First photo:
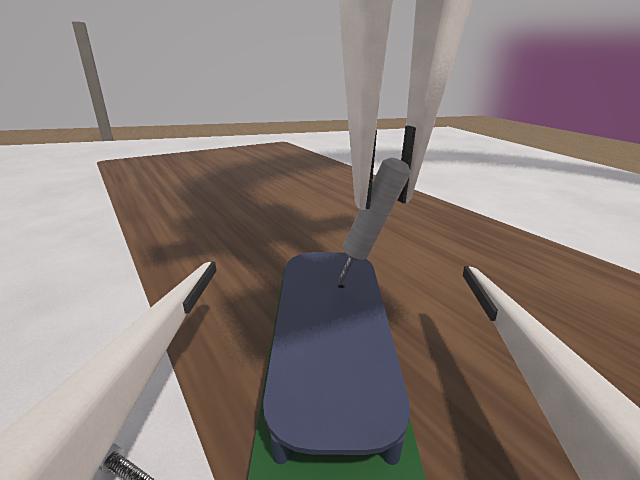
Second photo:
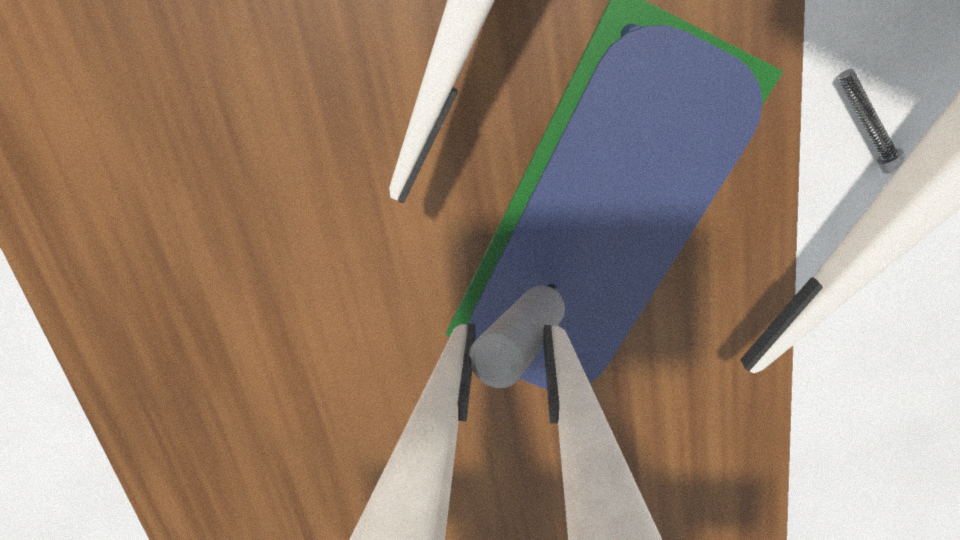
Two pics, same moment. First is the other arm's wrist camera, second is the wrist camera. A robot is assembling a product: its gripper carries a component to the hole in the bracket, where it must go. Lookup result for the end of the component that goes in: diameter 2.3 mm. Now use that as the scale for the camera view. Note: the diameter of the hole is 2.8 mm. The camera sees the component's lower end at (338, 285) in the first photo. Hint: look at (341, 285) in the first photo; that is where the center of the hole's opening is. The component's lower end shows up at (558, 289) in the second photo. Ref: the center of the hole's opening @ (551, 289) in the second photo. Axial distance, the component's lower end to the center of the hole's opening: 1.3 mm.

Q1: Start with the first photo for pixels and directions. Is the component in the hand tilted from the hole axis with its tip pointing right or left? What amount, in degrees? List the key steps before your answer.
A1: Tip at (338, 285)
50 mm back along its center line: (390, 179)
If it were straight, that would be at (344, 169)
The difference has a component of 46.4 px right
At about 2.81 px/mm, that's 46.4 / 2.81 = 16.5 mm
Its rear end leans asin(16.5 / 50) = 19° that way, so its tip points left
So: Left, 19 deg
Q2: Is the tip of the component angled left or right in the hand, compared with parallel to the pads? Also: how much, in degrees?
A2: Left, 16 deg
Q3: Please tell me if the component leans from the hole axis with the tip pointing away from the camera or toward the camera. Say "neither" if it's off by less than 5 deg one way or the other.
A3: neither
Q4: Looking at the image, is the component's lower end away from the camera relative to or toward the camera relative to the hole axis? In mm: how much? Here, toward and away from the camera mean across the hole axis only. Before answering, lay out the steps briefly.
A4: The first photo: tip at (338, 285), hole at (341, 285)
The second photo: tip at (558, 289), hole at (551, 289)
Let g be the gap along the axis, d the offset away from the first photo's camera, and s the offset to the right in the first photo
s ≈ -1.3 mm
In the first photo it looks 0.2 mm out along the axis: 0.82 g + 0.57 d = 0.2
In the second photo it looks 2.0 mm across the axis (right is positive): -0.61 d - 0.79 s = 2.0
Solving: g = 1.4 mm, d = -1.6 mm
So: Toward, 1.6 mm
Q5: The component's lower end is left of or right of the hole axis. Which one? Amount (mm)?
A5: Left, 1.3 mm
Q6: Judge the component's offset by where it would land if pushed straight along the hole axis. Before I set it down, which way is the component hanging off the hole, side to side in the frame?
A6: Left
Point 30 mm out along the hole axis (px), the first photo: (345, 221)
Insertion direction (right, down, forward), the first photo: [-0.02, 0.89, 0.45]
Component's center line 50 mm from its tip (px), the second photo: (504, 351)
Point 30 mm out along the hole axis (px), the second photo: (558, 346)
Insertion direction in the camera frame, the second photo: [0.05, -0.41, 0.91]
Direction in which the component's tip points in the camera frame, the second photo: [0.32, -0.22, 0.92]
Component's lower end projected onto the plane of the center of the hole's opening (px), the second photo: (558, 287)
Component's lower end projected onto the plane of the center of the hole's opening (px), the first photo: (338, 287)
